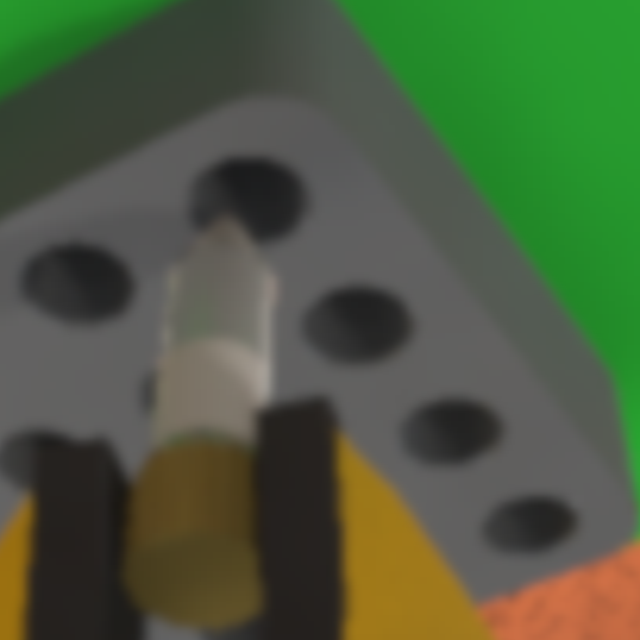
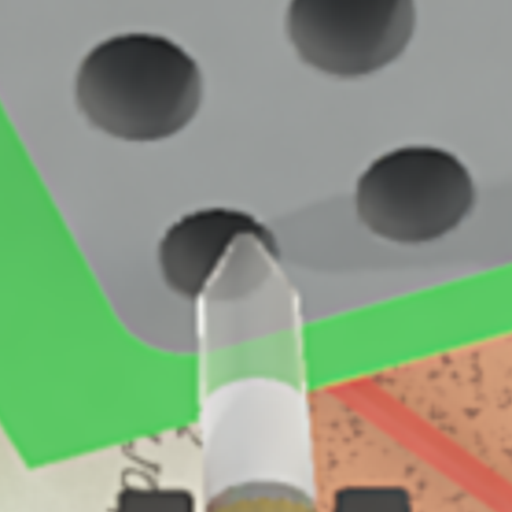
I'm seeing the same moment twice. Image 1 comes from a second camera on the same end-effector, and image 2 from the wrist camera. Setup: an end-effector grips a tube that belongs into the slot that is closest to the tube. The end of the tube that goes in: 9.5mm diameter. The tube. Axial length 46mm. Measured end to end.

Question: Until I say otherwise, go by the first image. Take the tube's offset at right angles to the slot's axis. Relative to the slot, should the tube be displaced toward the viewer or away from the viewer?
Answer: Toward the viewer
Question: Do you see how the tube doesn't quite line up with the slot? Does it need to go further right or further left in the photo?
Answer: It needs to go further right.
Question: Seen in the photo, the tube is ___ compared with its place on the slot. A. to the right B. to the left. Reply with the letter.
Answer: B
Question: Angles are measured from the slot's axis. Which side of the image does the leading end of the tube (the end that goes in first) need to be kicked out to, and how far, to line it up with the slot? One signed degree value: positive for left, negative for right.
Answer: 2.1°
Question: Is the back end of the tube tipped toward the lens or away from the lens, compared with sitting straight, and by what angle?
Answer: Toward the lens, 6.0°
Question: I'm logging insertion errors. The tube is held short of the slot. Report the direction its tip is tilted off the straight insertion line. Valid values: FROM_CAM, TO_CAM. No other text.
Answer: FROM_CAM
